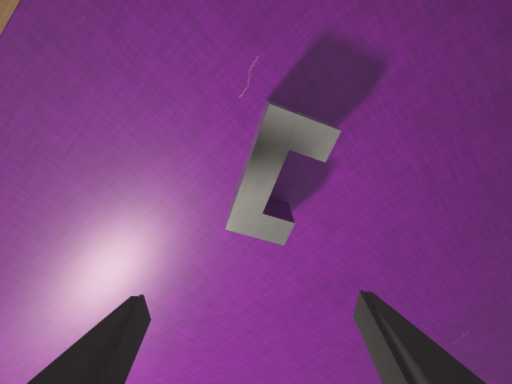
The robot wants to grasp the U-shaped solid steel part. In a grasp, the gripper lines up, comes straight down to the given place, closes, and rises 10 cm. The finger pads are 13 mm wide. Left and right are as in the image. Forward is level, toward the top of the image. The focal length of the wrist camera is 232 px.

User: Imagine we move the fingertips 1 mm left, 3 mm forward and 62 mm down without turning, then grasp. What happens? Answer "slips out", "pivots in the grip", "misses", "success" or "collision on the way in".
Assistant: misses
